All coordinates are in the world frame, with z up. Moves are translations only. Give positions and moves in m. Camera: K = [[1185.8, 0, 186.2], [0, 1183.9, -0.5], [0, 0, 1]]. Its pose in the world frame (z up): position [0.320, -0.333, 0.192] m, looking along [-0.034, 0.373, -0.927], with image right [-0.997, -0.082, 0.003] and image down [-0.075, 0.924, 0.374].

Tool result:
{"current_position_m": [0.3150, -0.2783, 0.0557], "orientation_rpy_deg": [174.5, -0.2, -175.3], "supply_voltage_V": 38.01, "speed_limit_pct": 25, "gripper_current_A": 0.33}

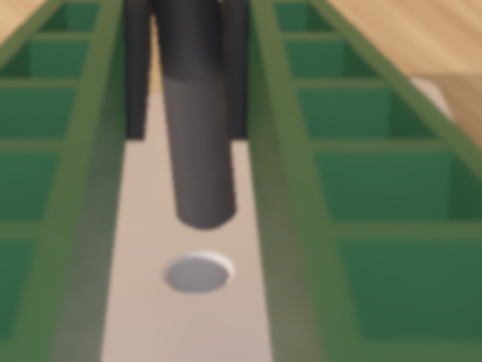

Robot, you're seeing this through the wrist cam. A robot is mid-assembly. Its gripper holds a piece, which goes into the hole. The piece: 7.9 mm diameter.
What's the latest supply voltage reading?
38.01 V
